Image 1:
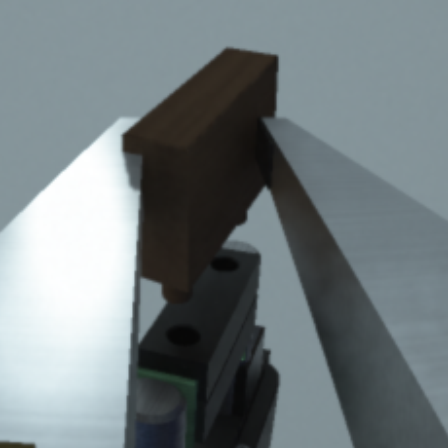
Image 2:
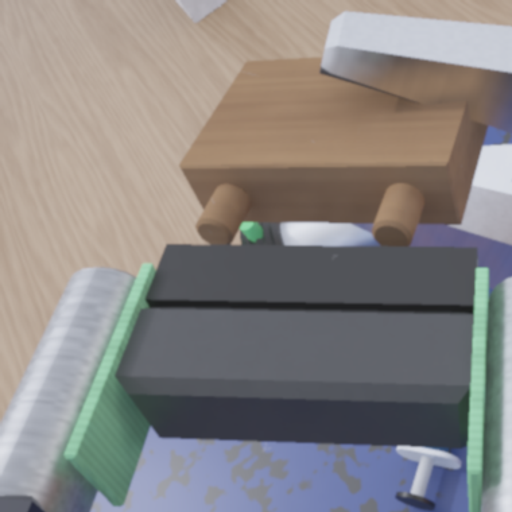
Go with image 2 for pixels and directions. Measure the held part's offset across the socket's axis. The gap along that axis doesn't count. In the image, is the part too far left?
Yes

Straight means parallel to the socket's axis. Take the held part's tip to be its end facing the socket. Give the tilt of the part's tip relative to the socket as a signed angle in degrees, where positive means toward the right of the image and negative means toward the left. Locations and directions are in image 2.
-8°

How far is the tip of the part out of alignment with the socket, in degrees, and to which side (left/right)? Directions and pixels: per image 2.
8 degrees, left

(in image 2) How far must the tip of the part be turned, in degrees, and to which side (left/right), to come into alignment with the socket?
8 degrees, right
